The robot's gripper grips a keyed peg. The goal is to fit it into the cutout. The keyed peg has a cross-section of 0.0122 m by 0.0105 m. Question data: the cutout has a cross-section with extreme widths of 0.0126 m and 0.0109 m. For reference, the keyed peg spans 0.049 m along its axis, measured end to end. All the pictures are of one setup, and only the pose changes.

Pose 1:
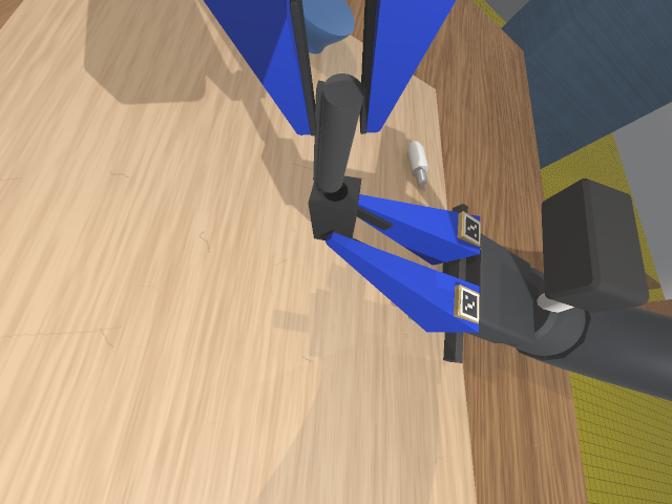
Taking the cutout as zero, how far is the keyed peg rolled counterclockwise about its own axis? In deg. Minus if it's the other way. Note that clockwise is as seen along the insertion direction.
1
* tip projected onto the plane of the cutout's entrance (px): [330, 186]

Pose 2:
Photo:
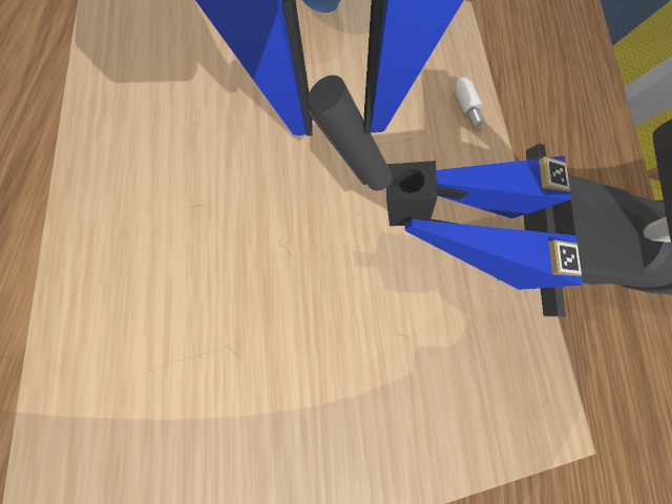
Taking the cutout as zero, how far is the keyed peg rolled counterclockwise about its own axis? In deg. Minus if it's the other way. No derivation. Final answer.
3
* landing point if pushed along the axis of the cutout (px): [380, 184]

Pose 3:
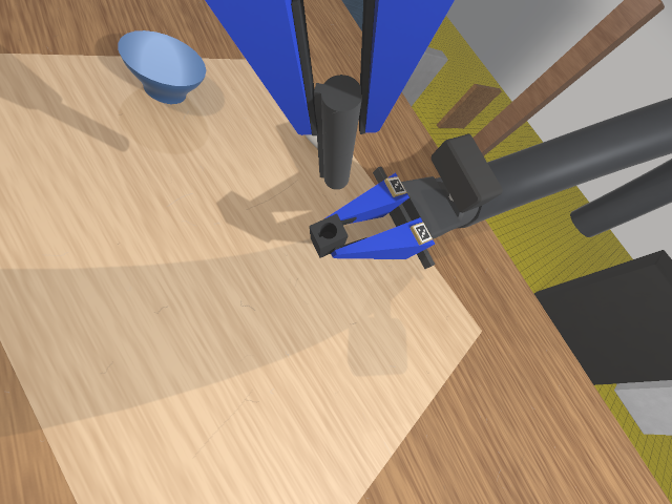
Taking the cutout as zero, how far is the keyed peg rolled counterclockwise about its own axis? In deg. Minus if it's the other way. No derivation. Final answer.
-38
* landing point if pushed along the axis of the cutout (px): [330, 224]

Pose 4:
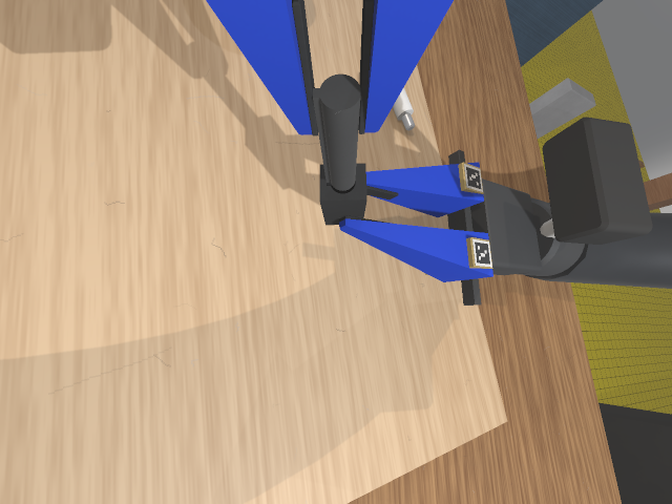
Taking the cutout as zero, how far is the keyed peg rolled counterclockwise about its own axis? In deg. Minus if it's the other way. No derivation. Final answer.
0
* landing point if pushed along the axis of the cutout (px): [342, 181]

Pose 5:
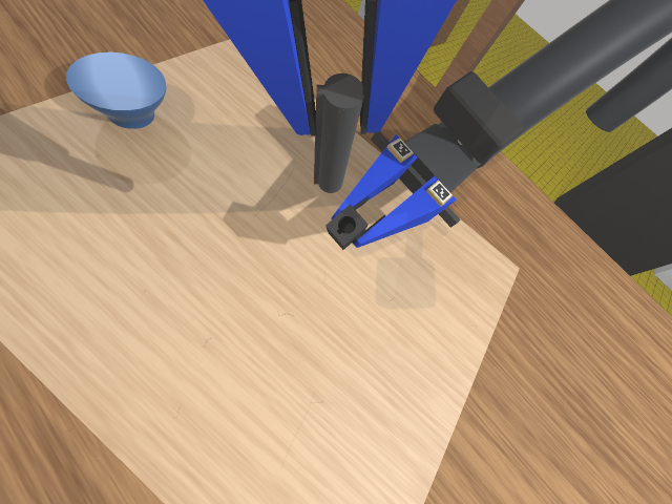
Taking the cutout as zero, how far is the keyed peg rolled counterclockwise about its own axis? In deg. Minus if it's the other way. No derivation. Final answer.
-40
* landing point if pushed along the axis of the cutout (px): [334, 210]

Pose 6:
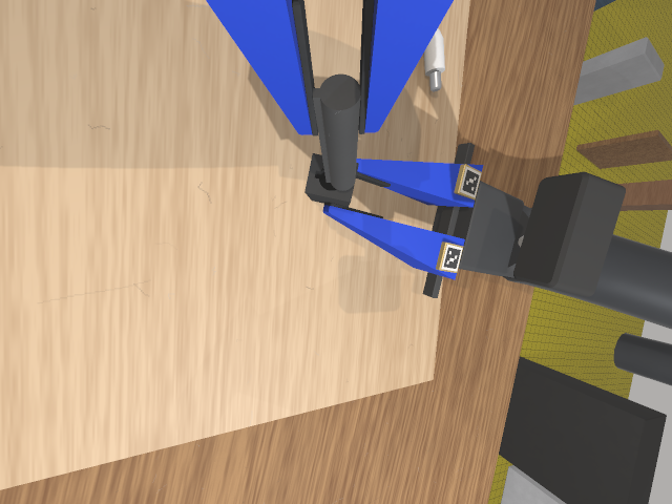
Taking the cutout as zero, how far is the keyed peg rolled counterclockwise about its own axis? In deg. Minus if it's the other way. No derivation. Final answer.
13
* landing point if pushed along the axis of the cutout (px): [342, 179]
